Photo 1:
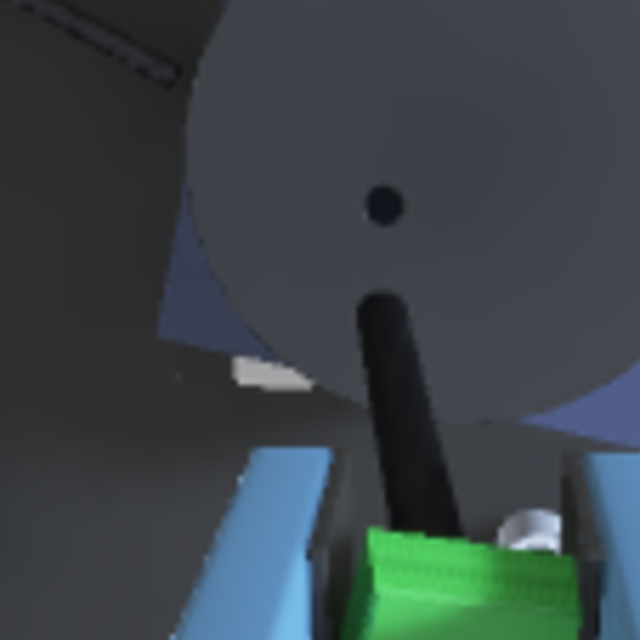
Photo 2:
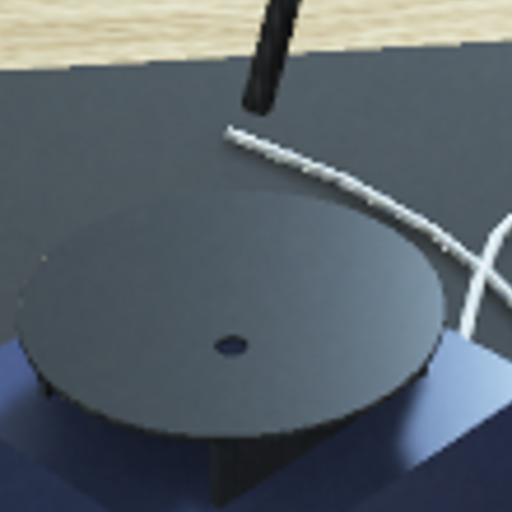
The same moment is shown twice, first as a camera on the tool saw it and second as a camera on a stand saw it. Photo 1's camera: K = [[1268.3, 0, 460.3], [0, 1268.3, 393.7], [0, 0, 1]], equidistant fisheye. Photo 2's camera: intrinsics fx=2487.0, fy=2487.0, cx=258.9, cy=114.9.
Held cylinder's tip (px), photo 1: (381, 314)
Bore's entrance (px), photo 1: (382, 206)
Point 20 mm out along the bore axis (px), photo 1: (375, 222)
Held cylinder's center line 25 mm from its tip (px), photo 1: (399, 400)
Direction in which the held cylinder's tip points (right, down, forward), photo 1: [-0.14, -0.46, 0.87]
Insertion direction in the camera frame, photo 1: [0.00, -0.28, 0.96]
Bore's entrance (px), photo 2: (231, 345)
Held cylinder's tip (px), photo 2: (256, 107)
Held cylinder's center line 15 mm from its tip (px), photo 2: (271, 49)
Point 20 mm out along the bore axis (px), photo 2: (229, 275)
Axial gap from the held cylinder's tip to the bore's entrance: 65 mm
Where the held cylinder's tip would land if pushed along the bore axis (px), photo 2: (261, 344)
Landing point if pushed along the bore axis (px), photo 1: (404, 237)
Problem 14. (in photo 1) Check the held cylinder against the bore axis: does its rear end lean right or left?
Right
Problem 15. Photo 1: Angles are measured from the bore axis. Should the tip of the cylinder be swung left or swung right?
It should be swung right.
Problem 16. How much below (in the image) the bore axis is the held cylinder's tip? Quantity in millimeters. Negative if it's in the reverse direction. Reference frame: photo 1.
6
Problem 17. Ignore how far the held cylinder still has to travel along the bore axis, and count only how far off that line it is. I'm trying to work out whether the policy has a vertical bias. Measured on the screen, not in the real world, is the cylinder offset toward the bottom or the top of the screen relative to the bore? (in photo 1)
Bottom
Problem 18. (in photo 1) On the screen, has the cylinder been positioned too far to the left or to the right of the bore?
It has been positioned too far to the right.
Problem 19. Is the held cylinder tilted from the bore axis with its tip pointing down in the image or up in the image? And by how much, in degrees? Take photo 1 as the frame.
11° up
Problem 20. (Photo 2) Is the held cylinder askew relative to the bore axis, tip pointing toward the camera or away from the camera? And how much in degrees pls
1° toward
